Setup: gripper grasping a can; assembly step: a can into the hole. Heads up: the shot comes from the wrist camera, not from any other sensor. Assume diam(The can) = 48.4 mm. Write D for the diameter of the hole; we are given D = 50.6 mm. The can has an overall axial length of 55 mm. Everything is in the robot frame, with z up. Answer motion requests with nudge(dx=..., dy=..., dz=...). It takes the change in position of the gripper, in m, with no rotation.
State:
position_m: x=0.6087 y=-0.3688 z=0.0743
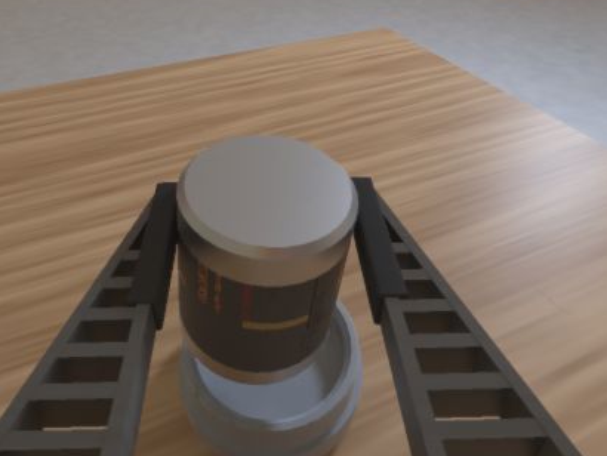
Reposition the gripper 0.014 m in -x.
nudge(dx=-0.0140, dy=0.0000, dz=0.0000)

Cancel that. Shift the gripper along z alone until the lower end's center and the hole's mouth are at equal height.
nudge(dx=0.0000, dy=0.0000, dz=-0.0133)
